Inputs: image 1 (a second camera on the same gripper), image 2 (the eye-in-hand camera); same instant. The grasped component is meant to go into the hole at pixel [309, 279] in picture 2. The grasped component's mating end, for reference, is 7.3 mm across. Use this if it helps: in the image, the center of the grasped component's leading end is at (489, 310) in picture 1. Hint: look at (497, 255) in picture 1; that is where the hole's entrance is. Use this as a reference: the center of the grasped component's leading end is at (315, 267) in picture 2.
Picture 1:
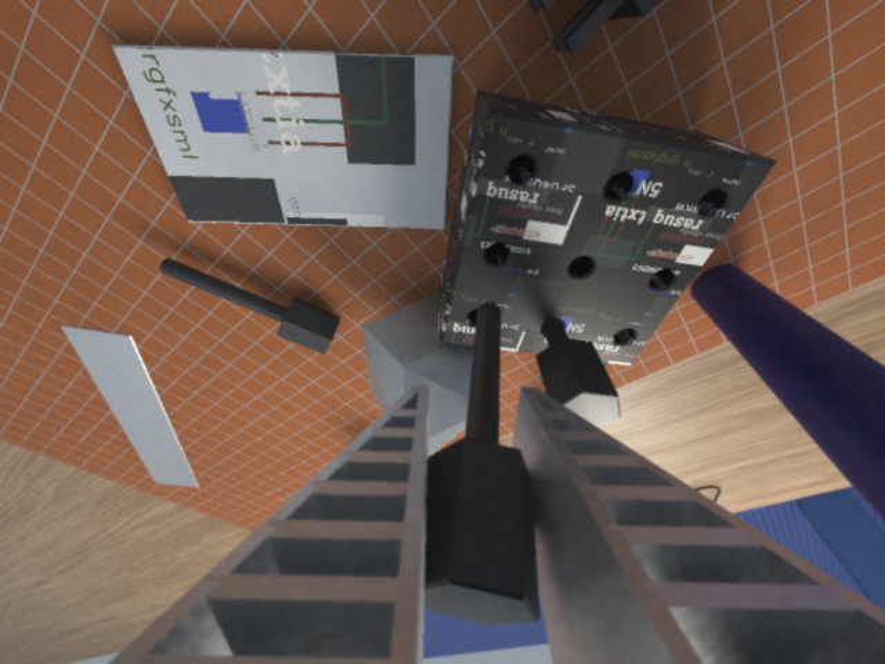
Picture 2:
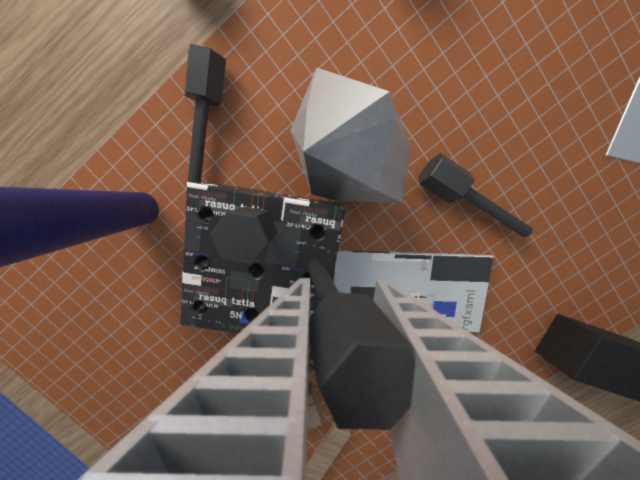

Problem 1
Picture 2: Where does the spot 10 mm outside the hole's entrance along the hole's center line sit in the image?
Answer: (309, 286)
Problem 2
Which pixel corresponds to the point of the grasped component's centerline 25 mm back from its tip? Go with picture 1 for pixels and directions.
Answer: (485, 368)
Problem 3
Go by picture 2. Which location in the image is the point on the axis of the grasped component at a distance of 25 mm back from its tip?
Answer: (324, 287)
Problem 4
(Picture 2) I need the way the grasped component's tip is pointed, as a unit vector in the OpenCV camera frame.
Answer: [-0.13, -0.20, 0.97]
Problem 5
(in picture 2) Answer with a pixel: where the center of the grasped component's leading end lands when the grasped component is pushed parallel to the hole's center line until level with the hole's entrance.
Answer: (315, 258)
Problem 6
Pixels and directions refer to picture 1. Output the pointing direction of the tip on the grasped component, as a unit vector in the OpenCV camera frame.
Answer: [0.15, -0.65, 0.75]
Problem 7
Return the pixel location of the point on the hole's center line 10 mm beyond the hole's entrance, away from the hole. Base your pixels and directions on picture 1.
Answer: (501, 271)
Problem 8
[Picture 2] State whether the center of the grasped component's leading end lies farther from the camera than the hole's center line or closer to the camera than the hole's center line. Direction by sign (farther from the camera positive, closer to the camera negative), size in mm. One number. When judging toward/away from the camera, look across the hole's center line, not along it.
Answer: -11
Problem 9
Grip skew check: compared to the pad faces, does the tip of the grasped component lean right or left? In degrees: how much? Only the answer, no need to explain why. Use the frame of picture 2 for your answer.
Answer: 8° left
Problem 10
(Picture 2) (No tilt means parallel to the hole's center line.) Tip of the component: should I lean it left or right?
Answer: Right.
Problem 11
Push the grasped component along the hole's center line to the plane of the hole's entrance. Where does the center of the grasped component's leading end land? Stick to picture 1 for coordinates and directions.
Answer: (484, 285)
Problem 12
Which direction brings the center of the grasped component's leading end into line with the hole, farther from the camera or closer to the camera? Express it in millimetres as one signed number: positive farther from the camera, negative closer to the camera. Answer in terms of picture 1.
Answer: -10
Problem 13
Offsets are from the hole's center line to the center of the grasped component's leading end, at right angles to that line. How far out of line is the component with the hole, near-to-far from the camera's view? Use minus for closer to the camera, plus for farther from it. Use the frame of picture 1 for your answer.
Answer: +10 mm
